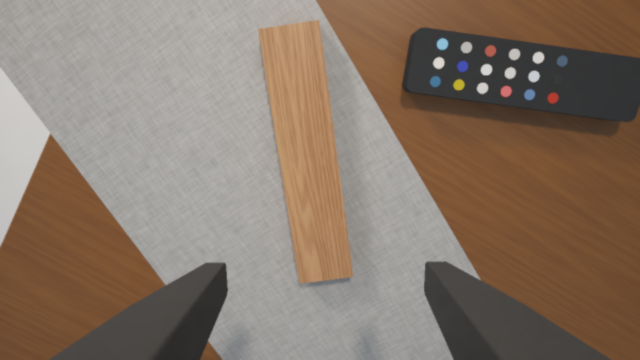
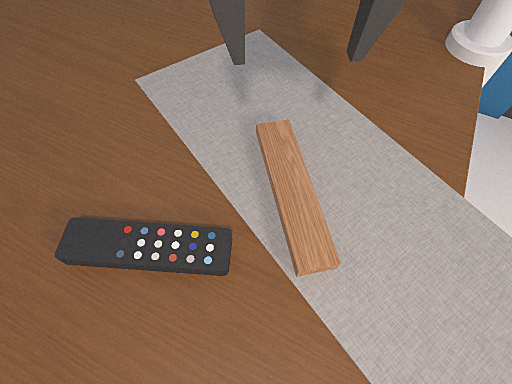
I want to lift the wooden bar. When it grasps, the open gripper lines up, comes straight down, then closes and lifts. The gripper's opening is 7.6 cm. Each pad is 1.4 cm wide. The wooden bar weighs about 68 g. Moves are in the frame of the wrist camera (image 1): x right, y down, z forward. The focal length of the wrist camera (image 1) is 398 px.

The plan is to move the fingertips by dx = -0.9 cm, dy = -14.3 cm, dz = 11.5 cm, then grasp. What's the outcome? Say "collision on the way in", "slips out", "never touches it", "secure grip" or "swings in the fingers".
secure grip
